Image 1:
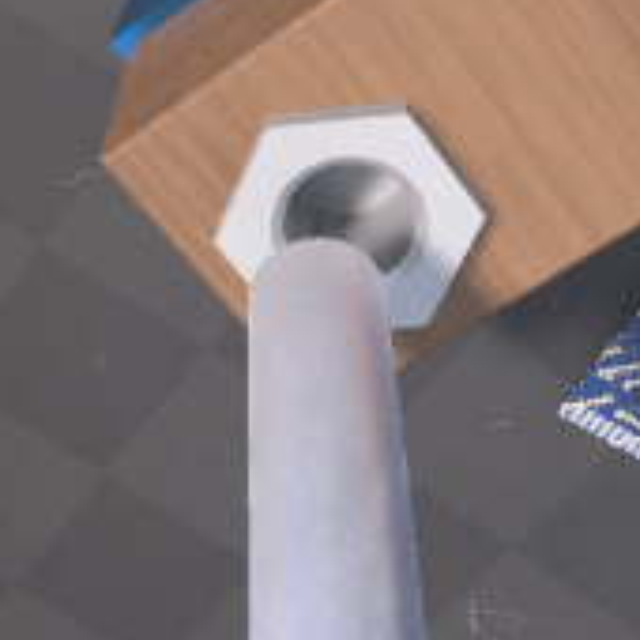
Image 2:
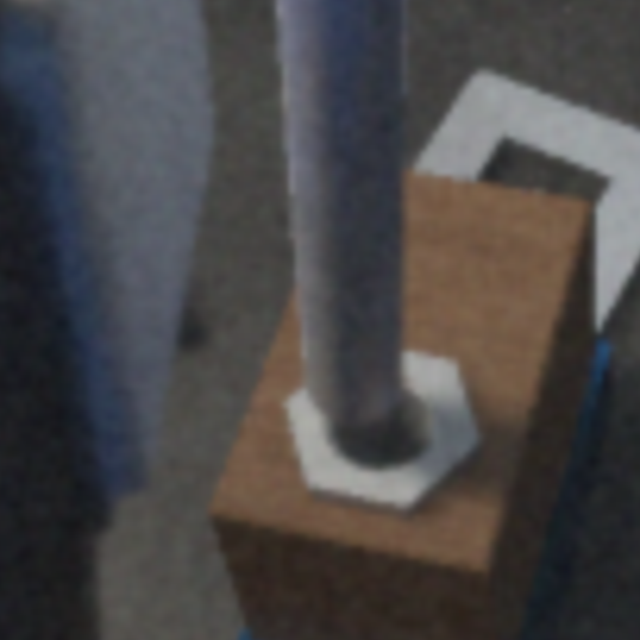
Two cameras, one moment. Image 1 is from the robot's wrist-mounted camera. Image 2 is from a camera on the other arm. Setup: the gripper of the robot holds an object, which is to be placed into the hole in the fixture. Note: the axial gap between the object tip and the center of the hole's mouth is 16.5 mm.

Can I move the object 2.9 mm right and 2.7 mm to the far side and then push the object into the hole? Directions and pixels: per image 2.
No. Swing the object's back end 4 degrees left and 4 degrees to the far side, pivoting on its tip. Then make that move, and slide it straight in.
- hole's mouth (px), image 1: (349, 228)
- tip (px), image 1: (317, 296)
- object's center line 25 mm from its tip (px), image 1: (325, 429)
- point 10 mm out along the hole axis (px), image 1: (351, 263)
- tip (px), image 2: (355, 381)
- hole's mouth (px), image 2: (381, 421)
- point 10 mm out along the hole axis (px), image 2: (375, 386)
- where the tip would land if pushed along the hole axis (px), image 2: (365, 439)
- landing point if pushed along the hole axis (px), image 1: (316, 236)
